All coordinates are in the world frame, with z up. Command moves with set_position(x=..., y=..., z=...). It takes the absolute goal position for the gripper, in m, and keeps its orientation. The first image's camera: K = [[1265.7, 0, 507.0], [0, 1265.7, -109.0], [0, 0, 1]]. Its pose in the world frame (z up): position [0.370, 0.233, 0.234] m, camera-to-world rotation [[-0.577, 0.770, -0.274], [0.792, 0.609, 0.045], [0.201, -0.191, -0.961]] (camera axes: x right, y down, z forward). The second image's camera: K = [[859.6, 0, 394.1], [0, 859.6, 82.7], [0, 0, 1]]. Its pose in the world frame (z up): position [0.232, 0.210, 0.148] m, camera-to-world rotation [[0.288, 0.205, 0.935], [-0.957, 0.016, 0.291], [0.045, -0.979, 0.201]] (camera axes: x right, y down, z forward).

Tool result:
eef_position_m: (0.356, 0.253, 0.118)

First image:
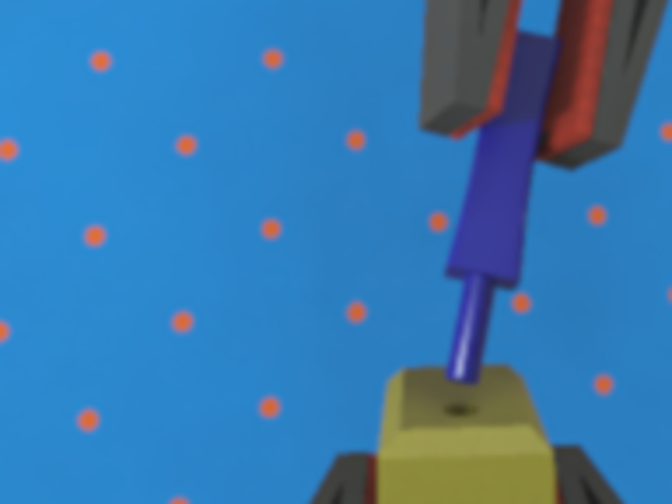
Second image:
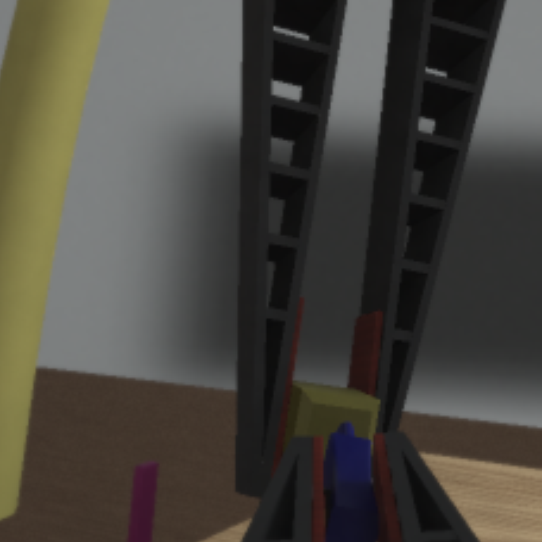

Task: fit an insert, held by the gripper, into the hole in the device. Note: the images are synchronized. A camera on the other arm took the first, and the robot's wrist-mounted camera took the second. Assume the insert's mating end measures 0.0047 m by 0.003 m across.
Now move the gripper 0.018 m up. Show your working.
Now at (0.356, 0.253, 0.118)
Move by (0.000, 0.000, 0.018)
x: 0.356 + 0.000 = 0.356
y: 0.253 + 0.000 = 0.253
z: 0.118 + 0.018 = 0.136
Answer: set_position(x=0.356, y=0.253, z=0.136)
